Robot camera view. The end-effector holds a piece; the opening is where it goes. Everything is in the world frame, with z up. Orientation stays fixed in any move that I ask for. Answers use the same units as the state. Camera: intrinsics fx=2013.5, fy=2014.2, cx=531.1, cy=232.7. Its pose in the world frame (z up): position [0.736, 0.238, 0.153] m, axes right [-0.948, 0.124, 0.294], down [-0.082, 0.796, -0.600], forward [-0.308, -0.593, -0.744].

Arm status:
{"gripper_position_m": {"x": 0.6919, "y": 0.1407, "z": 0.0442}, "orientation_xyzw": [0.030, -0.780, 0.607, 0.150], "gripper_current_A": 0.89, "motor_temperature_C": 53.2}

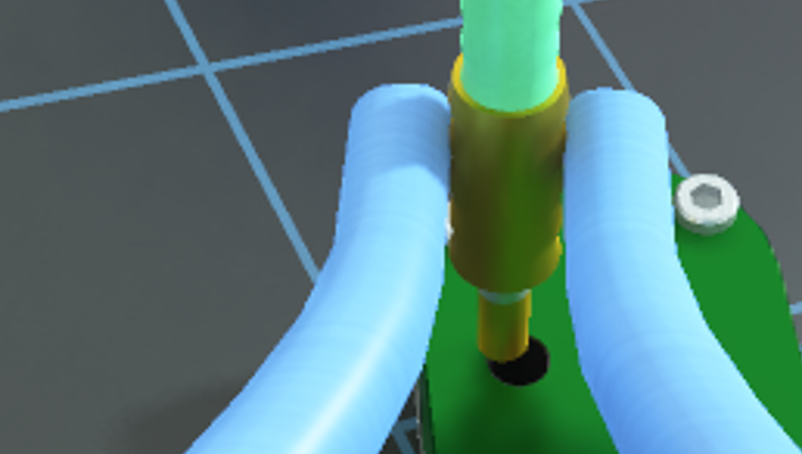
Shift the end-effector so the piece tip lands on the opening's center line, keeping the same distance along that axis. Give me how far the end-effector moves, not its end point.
{"x": -0.0012, "y": 0.0012, "z": 0.0003}
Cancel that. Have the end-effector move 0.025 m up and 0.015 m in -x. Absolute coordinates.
{"x": 0.6769, "y": 0.1407, "z": 0.0692}
